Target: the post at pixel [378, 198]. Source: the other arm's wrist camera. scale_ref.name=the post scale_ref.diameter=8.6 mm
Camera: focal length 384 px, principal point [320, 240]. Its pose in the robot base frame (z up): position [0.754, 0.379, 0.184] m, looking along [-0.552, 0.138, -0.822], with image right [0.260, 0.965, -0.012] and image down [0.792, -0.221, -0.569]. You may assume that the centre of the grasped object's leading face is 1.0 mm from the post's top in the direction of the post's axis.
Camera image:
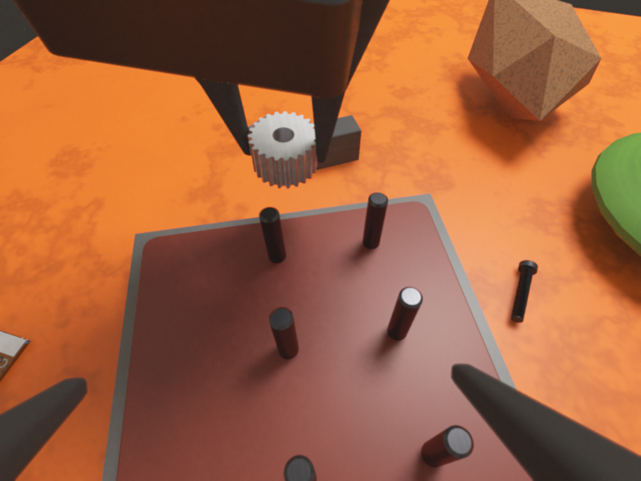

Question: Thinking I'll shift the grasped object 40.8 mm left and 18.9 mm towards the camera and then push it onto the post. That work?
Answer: No. That move goes the wrong way. Swing the grasped object's back end 2.2 degrees left and 2.4 degrees away from the camera, pivoting on its bottom. Shift the grasped object 40.8 mm right and 18.9 mm towards the camera. Then slide it straight on.
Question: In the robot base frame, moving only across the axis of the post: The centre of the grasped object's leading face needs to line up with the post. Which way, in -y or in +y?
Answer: +y
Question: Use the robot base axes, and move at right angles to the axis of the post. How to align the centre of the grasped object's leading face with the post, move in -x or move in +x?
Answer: +x
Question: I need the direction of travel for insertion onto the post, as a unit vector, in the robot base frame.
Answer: [0.00, 0.00, -1.00]
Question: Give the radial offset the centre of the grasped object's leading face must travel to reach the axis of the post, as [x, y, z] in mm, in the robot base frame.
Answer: [29.7, 33.7, 0.0]
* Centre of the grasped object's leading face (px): [285, 163]
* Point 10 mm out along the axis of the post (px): [381, 181]
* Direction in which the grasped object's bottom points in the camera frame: [-0.03, 0.53, 0.85]
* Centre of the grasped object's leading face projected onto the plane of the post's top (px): [285, 165]
